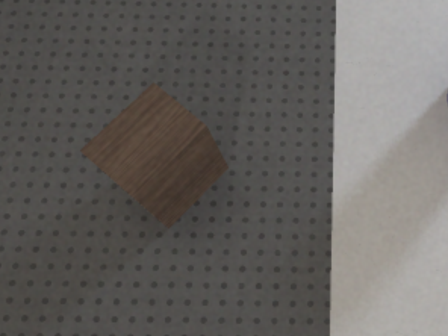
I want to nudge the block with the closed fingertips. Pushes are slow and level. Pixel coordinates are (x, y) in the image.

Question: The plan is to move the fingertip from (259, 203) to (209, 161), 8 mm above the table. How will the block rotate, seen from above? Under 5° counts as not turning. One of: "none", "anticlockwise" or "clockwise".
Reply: anticlockwise
